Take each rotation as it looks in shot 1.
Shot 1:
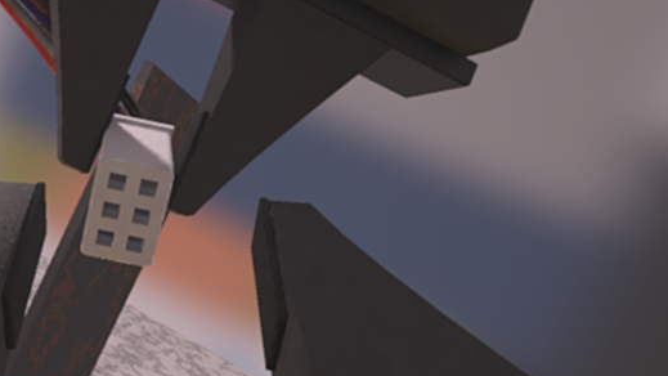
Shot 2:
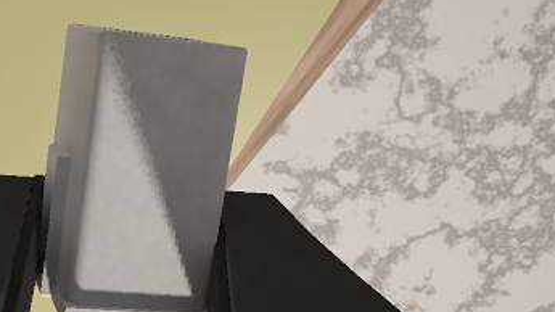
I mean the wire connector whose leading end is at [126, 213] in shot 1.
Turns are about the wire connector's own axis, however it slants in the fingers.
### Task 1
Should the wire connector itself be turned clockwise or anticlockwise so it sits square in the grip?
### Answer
Clockwise
